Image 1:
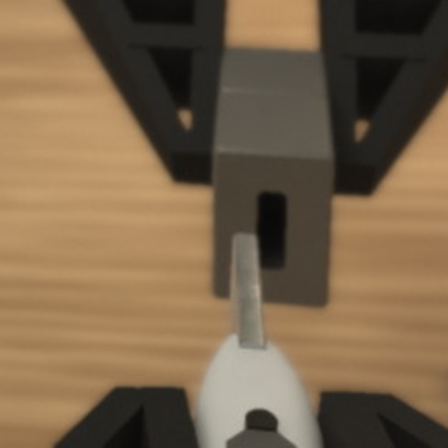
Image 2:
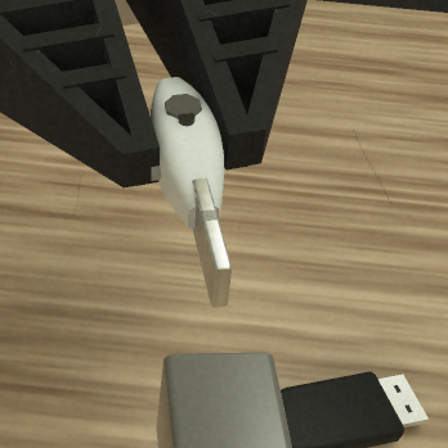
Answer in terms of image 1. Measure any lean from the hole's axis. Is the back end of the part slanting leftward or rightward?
It slants rightward.

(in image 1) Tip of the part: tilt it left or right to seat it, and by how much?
Right by 3.5°

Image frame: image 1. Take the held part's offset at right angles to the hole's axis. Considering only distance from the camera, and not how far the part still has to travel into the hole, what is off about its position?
It is too close to the camera

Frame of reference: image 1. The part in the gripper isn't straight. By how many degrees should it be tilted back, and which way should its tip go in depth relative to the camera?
2.3°, tip away from the camera

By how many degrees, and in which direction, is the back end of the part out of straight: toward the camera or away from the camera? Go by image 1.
2.3°, away from the camera

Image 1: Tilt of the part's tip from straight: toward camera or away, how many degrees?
Toward, 2.3°

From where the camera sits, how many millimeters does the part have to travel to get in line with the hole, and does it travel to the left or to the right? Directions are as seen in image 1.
2.3 mm, to the right
